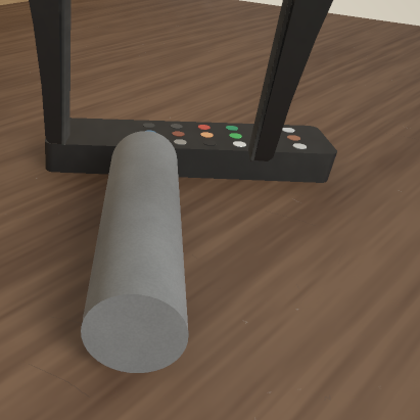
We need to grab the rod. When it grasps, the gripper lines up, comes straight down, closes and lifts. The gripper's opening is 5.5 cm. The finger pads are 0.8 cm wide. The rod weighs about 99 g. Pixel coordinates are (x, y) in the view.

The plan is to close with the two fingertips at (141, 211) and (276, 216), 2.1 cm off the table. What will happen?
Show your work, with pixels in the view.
Way in: a finger hits the rod at (144, 189).
Answer: A finger hits the rod on the way in.
